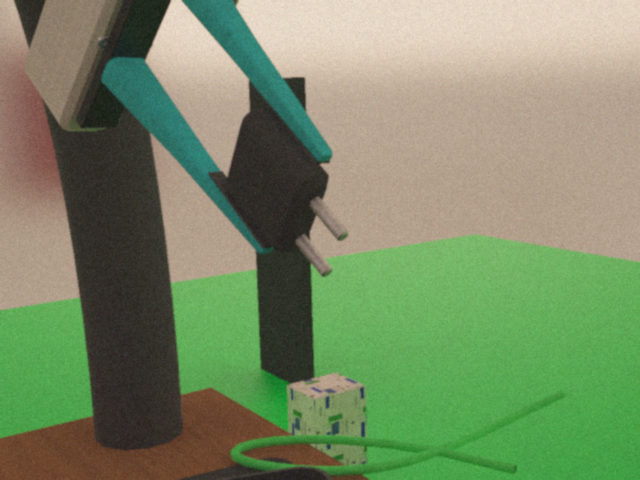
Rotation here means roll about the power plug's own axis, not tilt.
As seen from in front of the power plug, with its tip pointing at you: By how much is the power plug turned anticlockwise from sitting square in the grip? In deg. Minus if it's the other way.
17
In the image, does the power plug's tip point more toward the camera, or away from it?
toward
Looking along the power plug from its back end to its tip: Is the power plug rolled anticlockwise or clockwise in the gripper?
clockwise
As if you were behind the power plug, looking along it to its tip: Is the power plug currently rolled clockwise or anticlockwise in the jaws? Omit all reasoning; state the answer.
clockwise
